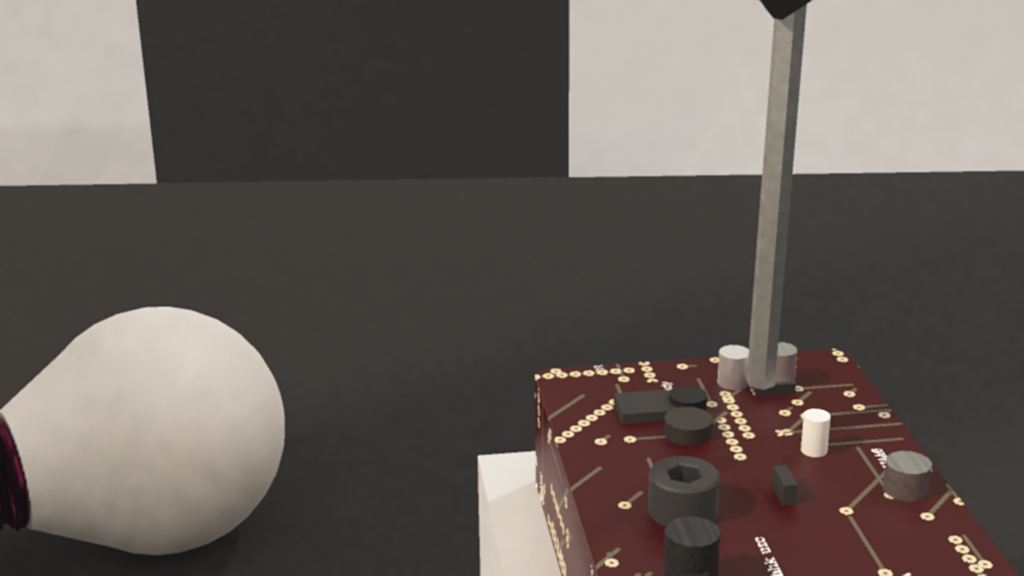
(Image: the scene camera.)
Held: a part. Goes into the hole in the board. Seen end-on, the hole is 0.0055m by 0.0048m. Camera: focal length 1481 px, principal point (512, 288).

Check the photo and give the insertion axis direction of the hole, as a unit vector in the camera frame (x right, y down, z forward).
[0.01, 0.91, 0.40]

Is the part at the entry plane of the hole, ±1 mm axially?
no

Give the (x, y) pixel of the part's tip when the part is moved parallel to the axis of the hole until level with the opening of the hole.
(758, 408)

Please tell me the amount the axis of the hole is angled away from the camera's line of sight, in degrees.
59°

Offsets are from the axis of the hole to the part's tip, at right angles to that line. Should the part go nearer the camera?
Yes

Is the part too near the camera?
No

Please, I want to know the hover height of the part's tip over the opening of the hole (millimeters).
4 mm

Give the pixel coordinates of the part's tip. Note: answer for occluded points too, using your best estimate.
(760, 384)

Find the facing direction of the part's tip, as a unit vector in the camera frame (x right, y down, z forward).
[0.00, 0.92, 0.40]

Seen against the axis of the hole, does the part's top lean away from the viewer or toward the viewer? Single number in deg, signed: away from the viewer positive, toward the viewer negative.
0

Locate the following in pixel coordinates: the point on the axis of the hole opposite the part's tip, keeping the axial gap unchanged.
(685, 447)

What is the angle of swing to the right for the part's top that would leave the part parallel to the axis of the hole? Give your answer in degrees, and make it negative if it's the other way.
-1
